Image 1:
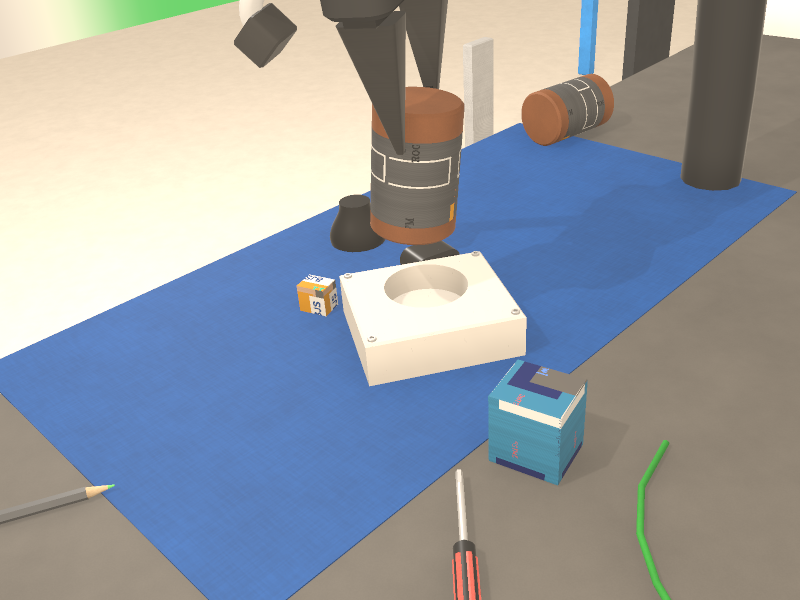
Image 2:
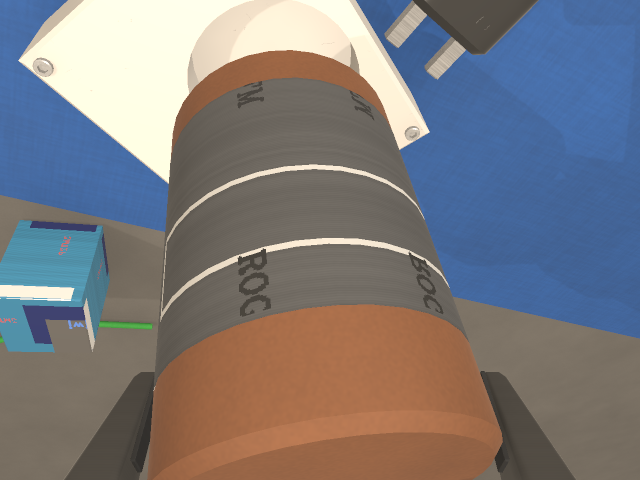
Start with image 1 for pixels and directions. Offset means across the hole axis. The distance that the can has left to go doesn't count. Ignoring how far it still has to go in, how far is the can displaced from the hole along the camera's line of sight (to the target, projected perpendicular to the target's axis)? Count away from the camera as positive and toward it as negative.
+2.9 mm
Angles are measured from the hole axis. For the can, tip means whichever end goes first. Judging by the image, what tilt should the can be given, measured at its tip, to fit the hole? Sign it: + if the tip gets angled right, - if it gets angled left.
6°
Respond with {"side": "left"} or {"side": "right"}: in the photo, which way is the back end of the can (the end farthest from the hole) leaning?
{"side": "right"}
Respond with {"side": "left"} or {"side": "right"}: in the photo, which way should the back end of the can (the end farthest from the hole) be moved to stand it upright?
{"side": "left"}
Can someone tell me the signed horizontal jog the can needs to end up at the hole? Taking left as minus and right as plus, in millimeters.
+6.7 mm
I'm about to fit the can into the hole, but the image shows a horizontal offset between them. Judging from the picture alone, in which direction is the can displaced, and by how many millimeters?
Left, 6.7 mm.
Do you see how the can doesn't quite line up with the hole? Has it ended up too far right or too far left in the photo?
It's ended up too far left.
